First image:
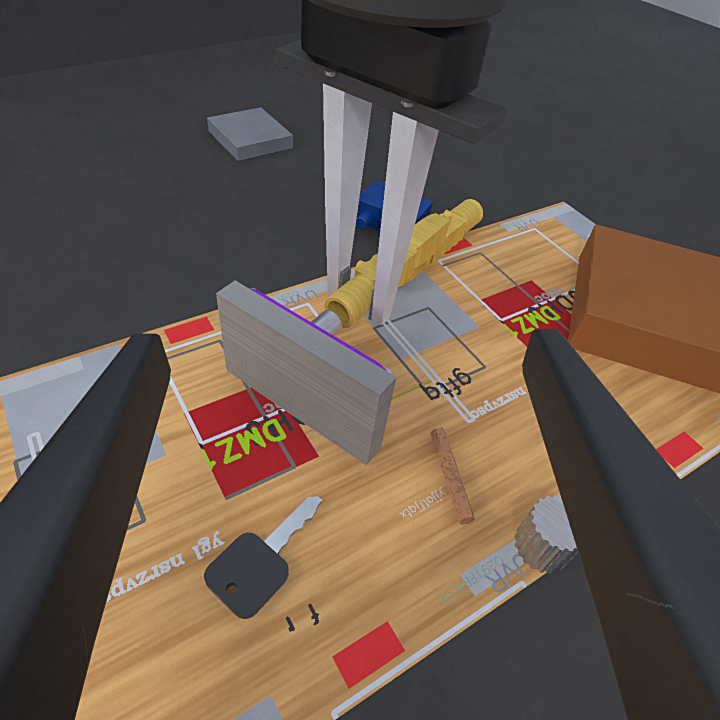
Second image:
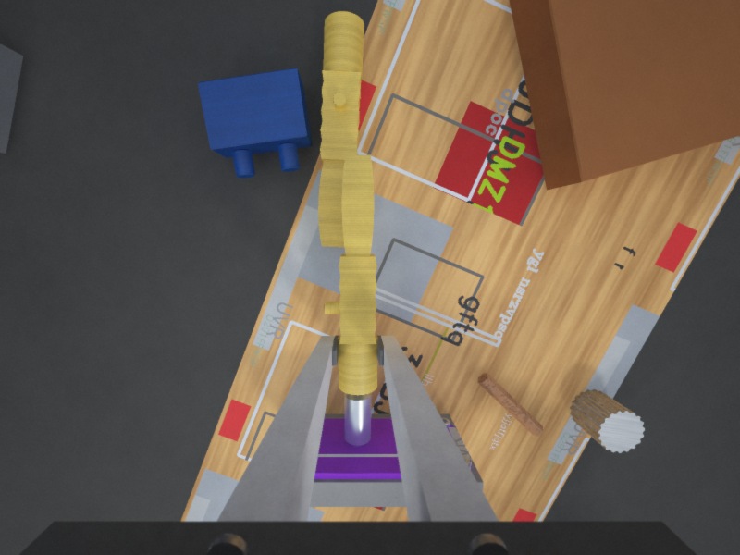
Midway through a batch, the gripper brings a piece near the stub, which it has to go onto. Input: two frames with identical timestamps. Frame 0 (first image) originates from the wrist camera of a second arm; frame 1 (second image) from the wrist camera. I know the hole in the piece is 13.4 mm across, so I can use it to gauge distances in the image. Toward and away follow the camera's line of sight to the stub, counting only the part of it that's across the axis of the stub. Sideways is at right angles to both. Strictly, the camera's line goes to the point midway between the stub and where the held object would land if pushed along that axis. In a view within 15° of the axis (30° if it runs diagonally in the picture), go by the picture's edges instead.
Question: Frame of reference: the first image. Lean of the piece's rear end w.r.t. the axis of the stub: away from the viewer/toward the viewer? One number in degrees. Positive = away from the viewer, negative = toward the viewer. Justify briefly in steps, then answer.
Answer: Leading end at (338, 312)
50 mm back along its center line: (394, 265)
If it were straight, that would be at (394, 265)
The difference has a component of 0.0 px toward the viewer
At about 1.32 px/mm, that's 0.0 / 1.32 = 0.0 mm
Its rear end leans asin(0.0 / 50) = 0° that way
=> 0
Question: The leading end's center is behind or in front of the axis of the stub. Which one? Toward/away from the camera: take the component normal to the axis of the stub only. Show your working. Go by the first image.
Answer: The first image: leading end at (338, 312), stub at (334, 319)
The second image: leading end at (357, 386), stub at (357, 389)
Let g be the gap along the axis, d the offset away from the first image's camera, and s the offset downward in the first image
s ≈ -1.1 mm
In the first image it looks 3.6 mm out along the axis: 0.8 g - 0.59 d = 3.6
In the second image it looks 1.7 mm out along the axis: 0.89 g + 0.39 d + 0.23 s = 1.7
Solving: g = 3.1 mm, d = -2.0 mm
=> In front
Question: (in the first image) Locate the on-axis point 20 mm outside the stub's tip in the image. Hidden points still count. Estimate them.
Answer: (358, 298)
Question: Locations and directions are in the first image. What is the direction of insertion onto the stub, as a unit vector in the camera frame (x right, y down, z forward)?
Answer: [-0.58, 0.57, -0.58]
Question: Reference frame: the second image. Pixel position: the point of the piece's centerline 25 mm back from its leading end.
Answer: (357, 333)
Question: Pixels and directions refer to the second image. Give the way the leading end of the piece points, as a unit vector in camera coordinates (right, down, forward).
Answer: [0.00, 0.99, 0.15]
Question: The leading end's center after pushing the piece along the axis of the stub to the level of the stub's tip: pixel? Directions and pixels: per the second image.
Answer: (357, 392)
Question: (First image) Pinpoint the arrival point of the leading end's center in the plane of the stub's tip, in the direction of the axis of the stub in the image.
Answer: (334, 316)
